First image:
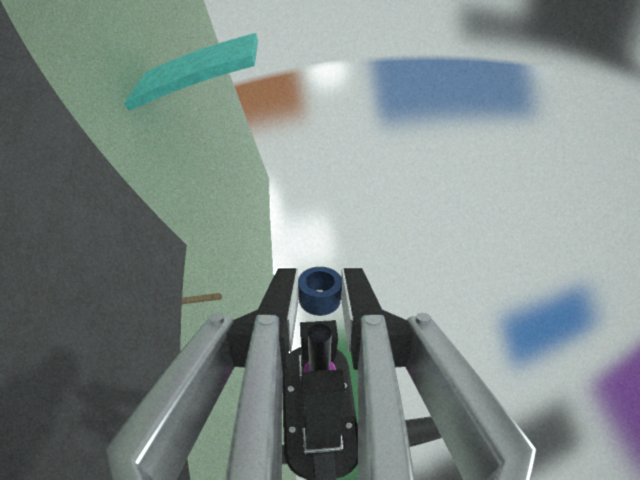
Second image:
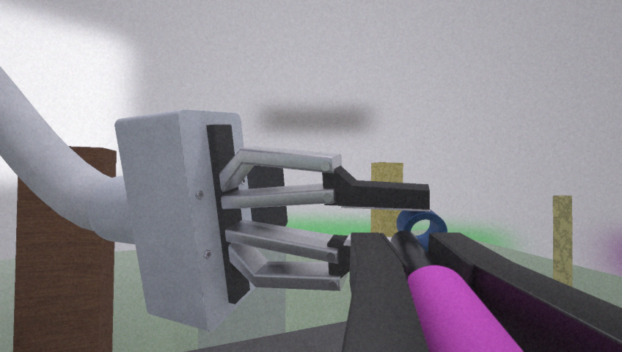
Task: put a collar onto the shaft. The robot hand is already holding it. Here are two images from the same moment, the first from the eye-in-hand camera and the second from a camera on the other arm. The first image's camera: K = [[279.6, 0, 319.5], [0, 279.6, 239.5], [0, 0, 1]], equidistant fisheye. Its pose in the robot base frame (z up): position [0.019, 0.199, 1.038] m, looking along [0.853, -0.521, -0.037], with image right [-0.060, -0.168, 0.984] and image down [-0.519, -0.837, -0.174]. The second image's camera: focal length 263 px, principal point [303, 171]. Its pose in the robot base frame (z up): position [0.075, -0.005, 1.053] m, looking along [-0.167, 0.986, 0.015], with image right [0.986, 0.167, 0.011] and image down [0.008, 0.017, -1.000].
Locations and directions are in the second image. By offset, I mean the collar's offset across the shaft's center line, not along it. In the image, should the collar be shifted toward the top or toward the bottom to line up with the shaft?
Toward the bottom
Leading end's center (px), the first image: [319, 300]
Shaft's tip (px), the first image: [319, 332]
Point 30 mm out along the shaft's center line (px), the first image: [319, 281]
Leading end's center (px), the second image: [425, 233]
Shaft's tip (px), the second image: [404, 243]
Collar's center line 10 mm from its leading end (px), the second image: [417, 224]
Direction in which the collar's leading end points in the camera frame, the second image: [-0.10, 0.16, -0.98]
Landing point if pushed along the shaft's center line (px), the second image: [433, 242]
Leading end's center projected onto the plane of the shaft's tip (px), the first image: [319, 314]
